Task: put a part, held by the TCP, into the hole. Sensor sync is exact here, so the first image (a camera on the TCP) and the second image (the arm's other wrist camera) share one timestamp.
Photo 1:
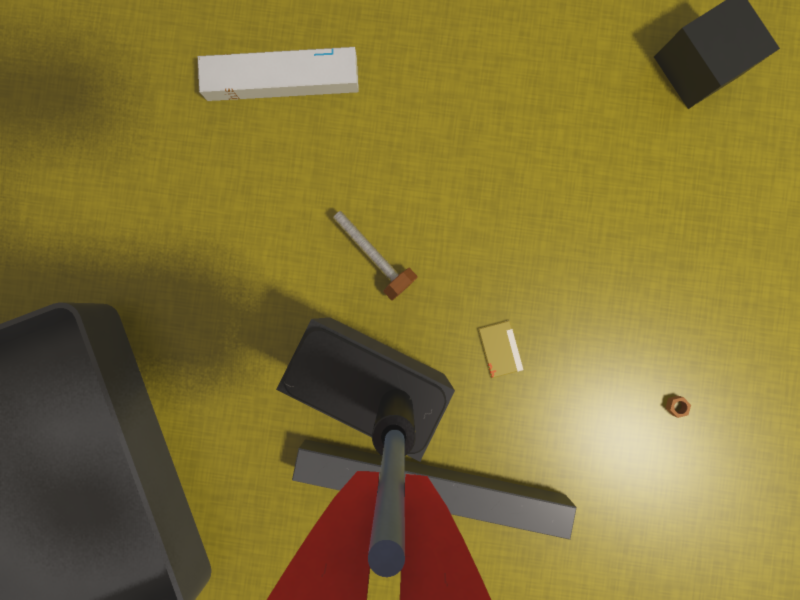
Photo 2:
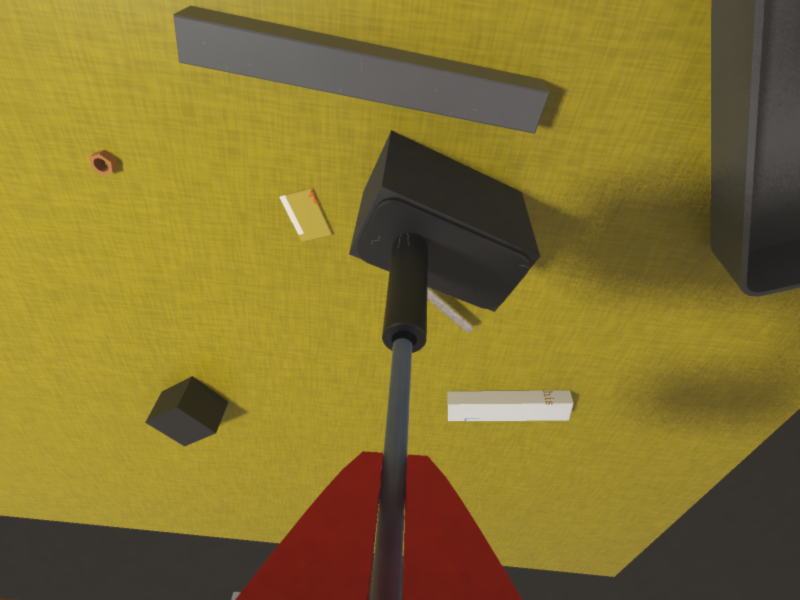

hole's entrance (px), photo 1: (393, 437)
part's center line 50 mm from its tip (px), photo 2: (391, 508)
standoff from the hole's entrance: 2 mm
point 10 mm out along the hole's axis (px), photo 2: (402, 364)
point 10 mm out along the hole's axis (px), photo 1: (392, 446)
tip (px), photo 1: (394, 439)

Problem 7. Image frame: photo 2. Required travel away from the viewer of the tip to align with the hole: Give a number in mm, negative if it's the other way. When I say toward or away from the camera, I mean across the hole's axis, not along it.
0

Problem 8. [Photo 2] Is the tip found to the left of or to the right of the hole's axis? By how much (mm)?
0 mm
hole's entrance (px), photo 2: (404, 339)

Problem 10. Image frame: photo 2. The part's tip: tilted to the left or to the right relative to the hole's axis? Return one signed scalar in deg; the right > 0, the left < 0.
0.0
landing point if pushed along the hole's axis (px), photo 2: (403, 339)
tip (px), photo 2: (402, 345)
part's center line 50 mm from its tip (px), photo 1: (390, 506)
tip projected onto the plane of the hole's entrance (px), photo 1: (394, 437)
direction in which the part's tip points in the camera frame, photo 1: [0.01, 0.02, 1.00]

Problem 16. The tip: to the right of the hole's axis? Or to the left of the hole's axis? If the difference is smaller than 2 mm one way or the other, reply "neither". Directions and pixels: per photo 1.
neither
